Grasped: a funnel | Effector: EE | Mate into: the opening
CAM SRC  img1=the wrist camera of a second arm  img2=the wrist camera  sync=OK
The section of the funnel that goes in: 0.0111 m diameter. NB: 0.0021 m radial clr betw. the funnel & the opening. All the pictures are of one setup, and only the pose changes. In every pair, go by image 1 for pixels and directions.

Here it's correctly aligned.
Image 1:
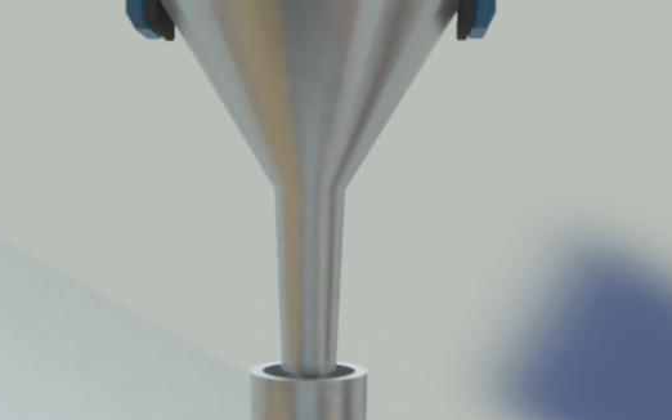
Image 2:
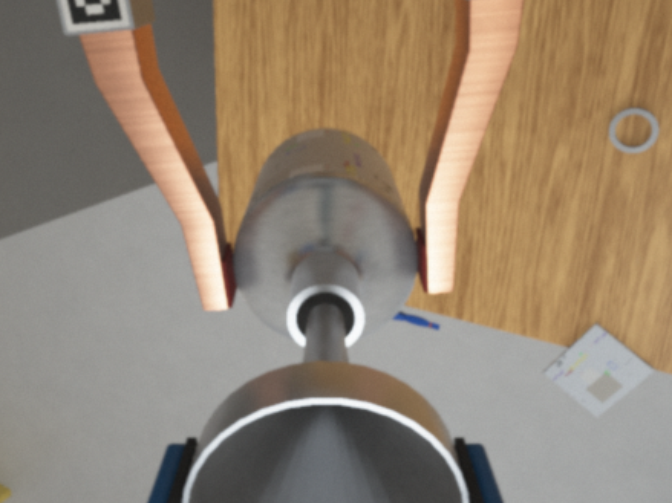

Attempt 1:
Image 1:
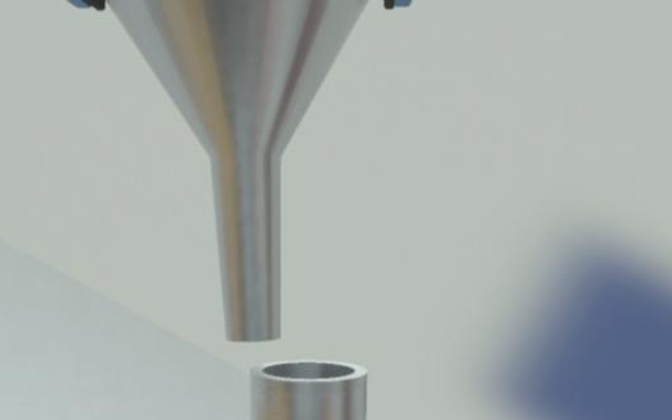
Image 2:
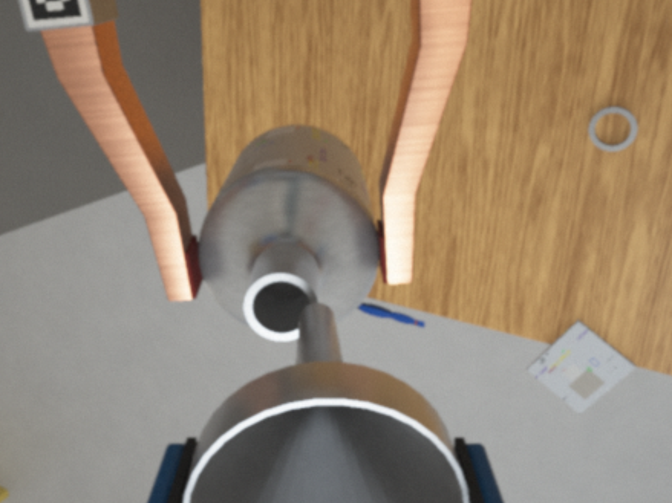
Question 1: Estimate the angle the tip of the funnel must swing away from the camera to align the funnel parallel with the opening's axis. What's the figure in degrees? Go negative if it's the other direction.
+1

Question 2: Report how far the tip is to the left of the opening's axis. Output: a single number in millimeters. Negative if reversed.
+9

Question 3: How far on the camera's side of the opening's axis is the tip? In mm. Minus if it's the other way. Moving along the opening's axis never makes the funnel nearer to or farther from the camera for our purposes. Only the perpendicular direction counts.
-2

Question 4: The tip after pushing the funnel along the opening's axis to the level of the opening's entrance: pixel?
(253,368)

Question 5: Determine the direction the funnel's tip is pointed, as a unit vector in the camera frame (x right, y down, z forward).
[0.02, 0.98, 0.19]

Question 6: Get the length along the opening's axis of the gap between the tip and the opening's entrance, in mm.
5 mm
